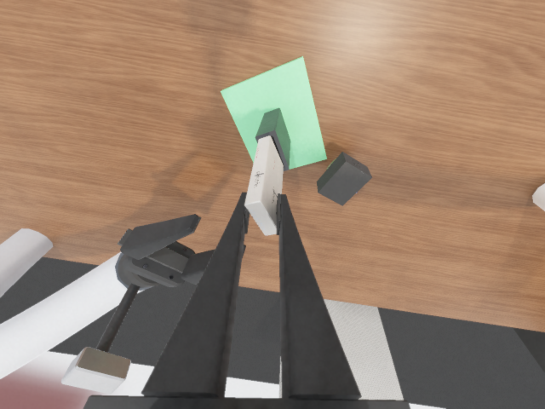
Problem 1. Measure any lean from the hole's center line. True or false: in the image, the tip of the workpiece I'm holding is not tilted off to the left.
False
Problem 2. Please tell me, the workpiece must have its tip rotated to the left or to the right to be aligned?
To the right.
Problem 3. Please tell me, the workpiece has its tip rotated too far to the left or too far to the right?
Too far to the left.
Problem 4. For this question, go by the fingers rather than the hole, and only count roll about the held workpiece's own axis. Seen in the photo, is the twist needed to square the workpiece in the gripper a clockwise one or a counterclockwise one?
It's a clockwise twist.
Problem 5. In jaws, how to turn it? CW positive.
+25.4°
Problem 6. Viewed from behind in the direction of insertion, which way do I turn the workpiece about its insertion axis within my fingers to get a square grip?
Clockwise
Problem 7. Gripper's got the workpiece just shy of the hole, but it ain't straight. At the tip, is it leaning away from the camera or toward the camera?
Toward
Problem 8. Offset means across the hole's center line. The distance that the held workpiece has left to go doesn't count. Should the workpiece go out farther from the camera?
Yes
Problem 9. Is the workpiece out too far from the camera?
No
